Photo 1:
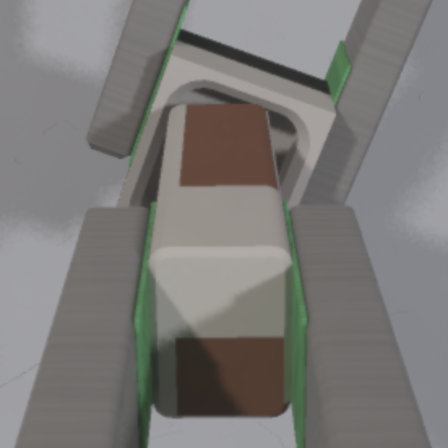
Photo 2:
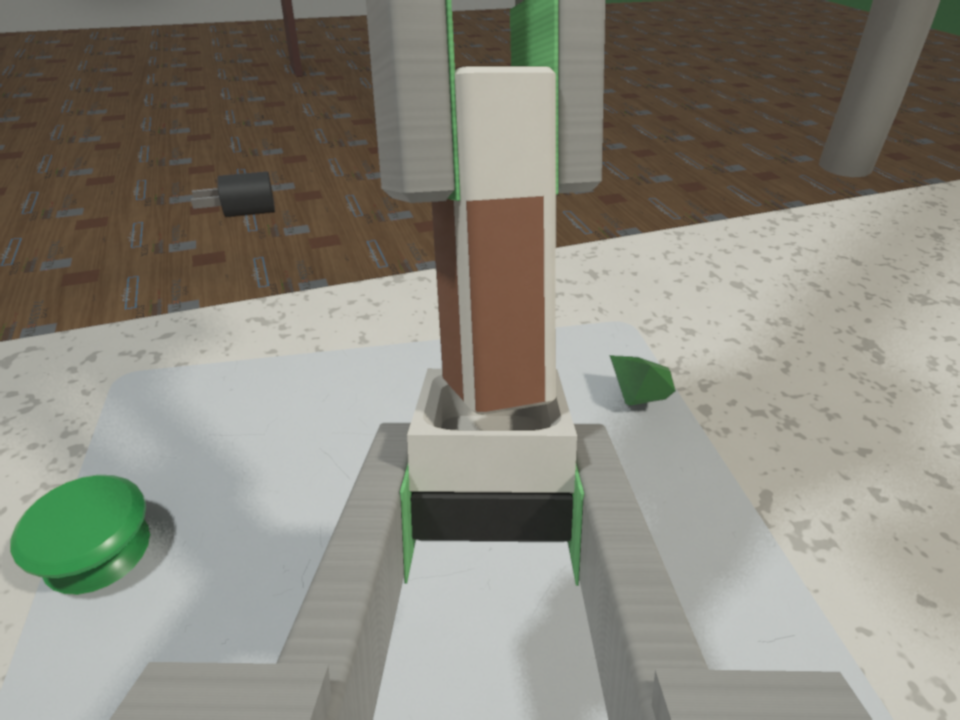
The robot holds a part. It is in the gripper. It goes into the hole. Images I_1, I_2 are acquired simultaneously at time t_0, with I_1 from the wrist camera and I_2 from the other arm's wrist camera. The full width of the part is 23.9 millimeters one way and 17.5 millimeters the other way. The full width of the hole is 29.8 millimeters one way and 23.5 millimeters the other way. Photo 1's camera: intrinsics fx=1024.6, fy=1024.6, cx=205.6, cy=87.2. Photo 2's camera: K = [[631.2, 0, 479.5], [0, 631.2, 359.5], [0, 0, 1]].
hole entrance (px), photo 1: [218, 177]
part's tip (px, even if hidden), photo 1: [219, 166]
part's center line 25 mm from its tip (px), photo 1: [219, 223]
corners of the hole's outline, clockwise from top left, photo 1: [184, 82], [307, 126], [250, 268], [131, 227]
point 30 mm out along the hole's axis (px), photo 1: [211, 246]
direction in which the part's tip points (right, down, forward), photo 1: [0.01, -0.28, 0.96]
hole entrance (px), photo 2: [492, 397]
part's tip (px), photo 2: [496, 390]
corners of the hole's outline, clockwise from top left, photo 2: [442, 373], [542, 374], [553, 426], [430, 426]
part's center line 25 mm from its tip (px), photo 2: [492, 270]
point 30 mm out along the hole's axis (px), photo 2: [492, 256]
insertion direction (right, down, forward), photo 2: [0.00, 0.95, 0.32]
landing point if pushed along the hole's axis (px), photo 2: [496, 403]
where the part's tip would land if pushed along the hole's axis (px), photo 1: [219, 160]

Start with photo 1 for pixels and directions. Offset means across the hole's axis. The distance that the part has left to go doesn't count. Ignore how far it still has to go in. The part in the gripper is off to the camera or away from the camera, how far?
To the camera, 3.3 mm.

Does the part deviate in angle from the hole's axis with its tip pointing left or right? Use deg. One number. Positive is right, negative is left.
-2.1

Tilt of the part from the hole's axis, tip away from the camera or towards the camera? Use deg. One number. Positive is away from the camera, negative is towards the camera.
-0.6

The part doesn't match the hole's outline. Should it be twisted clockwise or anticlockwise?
clockwise
